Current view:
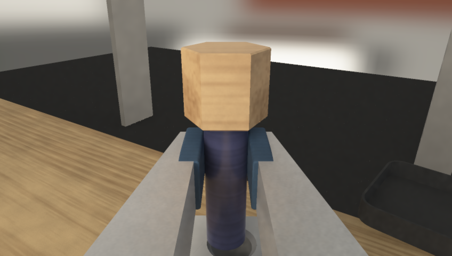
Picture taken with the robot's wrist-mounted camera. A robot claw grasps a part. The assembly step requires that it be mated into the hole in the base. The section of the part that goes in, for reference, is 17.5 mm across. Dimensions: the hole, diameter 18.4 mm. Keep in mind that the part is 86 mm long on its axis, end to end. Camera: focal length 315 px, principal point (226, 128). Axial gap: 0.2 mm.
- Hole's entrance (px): (231, 242)
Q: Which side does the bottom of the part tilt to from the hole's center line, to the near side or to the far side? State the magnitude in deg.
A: 0 degrees
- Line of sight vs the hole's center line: 47 degrees
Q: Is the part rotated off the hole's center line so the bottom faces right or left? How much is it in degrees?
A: Right, 1 degree
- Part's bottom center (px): (225, 239)
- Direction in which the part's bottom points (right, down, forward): [0.00, 0.92, 0.39]
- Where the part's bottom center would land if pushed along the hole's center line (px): (225, 239)
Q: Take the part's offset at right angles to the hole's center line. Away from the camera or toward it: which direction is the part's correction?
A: Toward the camera.
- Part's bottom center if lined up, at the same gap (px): (231, 242)
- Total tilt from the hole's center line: 1 degree
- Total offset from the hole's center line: 3.1 mm
